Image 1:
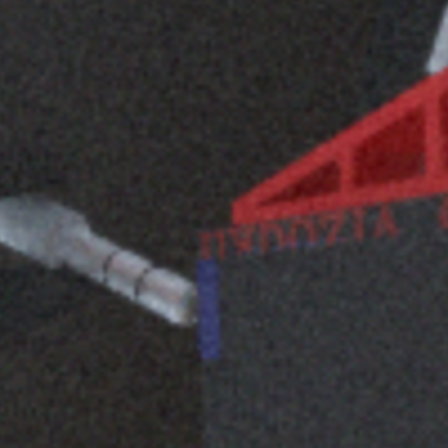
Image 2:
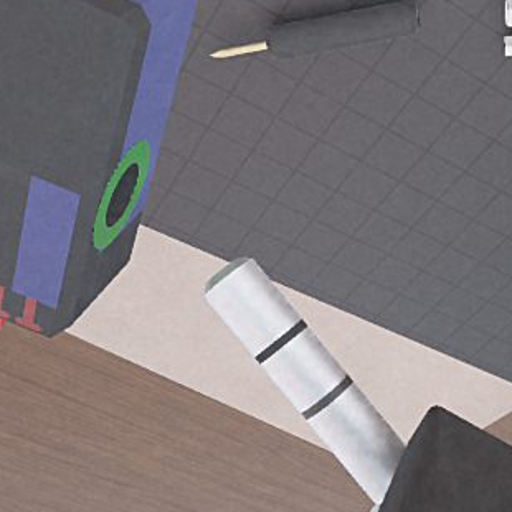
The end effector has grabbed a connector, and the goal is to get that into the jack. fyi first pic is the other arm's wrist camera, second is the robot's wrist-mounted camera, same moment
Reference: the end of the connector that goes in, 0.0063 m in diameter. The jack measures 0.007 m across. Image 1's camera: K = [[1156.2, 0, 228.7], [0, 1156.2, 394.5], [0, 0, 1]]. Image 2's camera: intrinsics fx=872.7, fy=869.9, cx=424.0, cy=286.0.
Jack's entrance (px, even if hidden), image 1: (236, 335)
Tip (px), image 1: (195, 308)
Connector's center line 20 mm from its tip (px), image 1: (106, 262)
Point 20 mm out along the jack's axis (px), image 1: (161, 338)
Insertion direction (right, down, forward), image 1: [0.59, 0.02, -0.81]
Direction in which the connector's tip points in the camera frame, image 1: [0.73, 0.41, -0.55]
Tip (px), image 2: (222, 270)
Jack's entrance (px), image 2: (122, 195)
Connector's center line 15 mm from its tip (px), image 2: (314, 381)
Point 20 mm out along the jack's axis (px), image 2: (309, 274)
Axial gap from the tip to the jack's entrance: 11.5 mm
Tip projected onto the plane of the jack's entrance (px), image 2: (117, 226)
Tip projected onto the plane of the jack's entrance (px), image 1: (240, 305)
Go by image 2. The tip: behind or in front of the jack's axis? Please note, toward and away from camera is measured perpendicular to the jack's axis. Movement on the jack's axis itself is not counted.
Behind
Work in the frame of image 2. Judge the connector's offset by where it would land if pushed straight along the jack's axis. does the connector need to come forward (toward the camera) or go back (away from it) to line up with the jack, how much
forward, 3.2 mm
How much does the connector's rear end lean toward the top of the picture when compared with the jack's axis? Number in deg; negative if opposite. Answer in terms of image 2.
-28
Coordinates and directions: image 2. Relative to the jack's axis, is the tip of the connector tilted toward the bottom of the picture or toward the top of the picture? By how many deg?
28 deg up
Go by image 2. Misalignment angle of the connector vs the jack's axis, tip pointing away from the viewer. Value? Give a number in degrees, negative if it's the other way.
-2
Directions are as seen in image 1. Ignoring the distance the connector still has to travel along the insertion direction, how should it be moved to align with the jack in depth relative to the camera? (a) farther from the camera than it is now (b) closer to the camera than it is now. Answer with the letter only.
b
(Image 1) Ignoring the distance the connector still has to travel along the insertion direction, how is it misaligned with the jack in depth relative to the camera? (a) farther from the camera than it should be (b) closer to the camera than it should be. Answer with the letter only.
a
